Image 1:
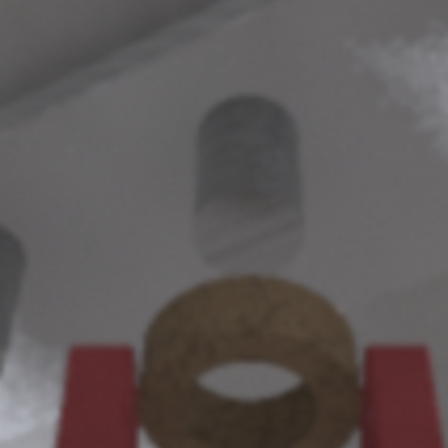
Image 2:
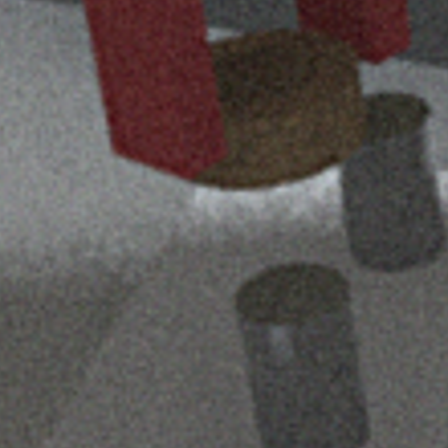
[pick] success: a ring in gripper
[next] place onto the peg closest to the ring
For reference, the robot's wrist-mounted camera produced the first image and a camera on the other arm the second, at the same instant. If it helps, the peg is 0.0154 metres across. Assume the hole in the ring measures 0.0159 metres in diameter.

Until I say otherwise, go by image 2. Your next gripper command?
It's lined up and straight, so guide it straight on.
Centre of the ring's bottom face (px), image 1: (249, 354)
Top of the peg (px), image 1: (248, 235)
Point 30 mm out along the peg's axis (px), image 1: (247, 396)
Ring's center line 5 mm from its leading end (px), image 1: (249, 383)
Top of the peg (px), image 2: (290, 293)
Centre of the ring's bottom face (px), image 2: (265, 141)
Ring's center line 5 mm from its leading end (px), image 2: (260, 106)
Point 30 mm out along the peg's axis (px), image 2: (258, 91)
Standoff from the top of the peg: 23.1 mm
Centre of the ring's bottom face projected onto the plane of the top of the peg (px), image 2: (290, 294)
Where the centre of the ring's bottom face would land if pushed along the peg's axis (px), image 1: (249, 234)
